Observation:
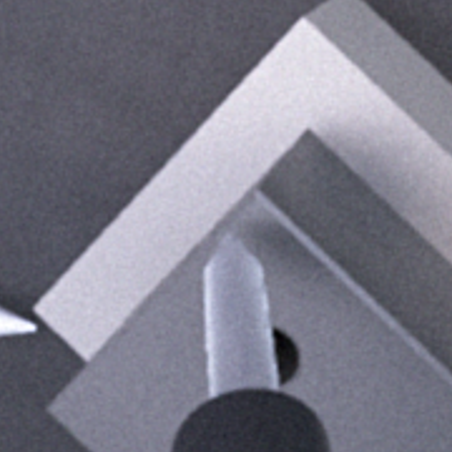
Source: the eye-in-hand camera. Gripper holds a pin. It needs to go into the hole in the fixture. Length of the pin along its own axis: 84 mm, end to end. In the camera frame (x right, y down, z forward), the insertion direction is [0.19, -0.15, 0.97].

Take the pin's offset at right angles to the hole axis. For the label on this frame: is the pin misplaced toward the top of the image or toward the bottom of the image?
Top

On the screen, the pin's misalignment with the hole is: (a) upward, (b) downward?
(a) upward

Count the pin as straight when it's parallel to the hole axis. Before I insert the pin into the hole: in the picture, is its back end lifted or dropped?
Dropped

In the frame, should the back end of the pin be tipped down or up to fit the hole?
up
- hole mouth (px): (266, 359)

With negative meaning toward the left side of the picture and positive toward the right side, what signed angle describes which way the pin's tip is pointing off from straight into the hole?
-16°

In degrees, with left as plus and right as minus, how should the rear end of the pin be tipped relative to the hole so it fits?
+16°
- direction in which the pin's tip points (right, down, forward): [-0.08, -0.32, 0.94]
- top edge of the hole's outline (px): (266, 328)
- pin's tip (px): (229, 236)

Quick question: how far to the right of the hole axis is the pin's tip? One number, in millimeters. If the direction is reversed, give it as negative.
-3

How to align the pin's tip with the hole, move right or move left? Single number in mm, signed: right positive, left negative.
3
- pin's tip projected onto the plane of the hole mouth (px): (236, 228)
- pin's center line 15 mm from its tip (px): (238, 324)
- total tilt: 19°
